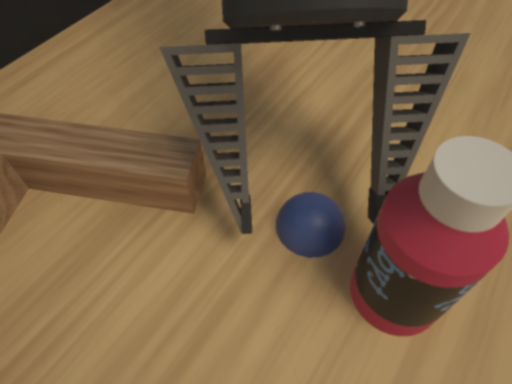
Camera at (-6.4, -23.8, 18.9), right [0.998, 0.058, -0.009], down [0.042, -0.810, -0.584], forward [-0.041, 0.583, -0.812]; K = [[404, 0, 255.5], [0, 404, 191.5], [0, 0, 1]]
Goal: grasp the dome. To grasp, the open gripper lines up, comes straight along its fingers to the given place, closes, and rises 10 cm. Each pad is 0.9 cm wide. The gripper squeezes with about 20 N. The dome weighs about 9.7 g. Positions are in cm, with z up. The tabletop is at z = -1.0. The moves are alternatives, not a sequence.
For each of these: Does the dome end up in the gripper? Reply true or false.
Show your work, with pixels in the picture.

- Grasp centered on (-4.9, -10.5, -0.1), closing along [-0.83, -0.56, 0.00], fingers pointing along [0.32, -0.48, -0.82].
Open fingertips: (251, 221) and (340, 176)
Their height above the table: 0.9 cm
Way in: clear.
The fingers overlap it by 0.4 cm from their tips.
They meet a corner or a slope.
That's too steep for friction to hold.
Answer: false

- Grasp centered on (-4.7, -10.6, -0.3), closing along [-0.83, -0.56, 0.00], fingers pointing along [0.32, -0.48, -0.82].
Open fingertips: (255, 224) and (343, 179)
Their height above the table: 0.7 cm
Way in: clear.
The fingers overlap it by 0.6 cm from their tips.
They meet a corner or a slope.
That's too steep for friction to hold.
Answer: false
